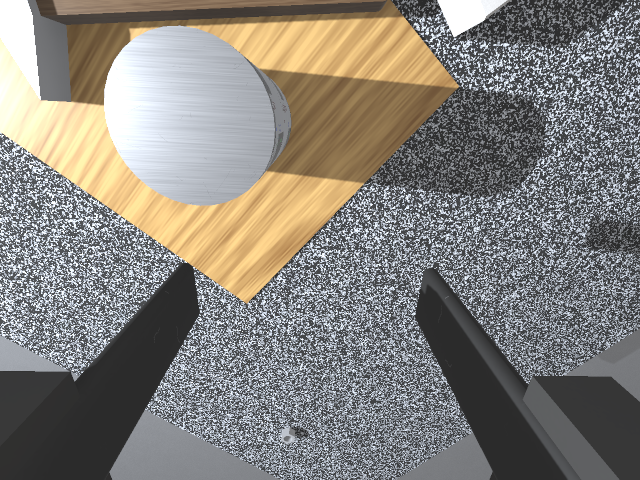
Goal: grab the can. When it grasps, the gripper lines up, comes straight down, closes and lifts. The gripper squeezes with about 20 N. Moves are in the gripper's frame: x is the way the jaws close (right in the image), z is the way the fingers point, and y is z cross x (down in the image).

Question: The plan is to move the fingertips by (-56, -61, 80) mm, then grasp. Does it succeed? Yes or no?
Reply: Yes
